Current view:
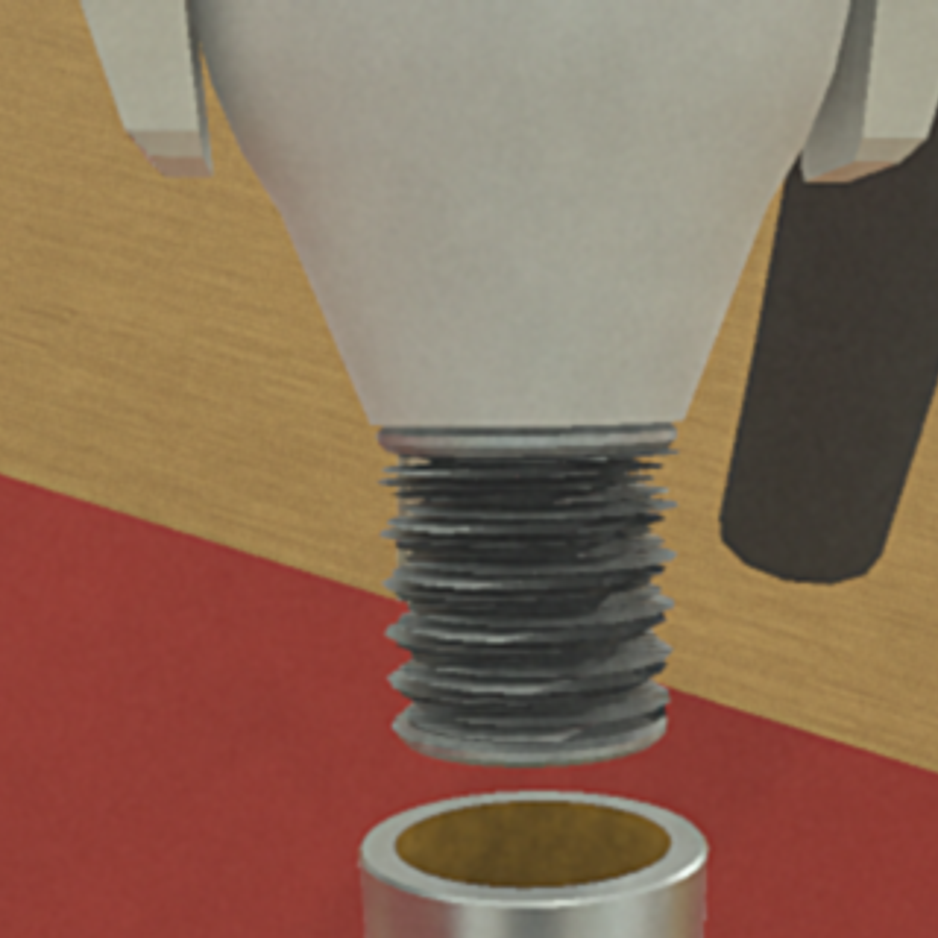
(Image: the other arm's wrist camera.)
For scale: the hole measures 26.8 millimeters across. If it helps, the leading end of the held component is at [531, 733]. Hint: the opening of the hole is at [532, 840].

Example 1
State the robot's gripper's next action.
It's lined up and straight, so push it straight in.
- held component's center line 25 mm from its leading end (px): [527, 434]
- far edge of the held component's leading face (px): [531, 704]
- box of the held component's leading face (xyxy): [405, 704, 658, 767]
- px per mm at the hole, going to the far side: 3.3
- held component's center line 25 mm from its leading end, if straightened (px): [527, 434]
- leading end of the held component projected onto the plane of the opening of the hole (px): [532, 840]
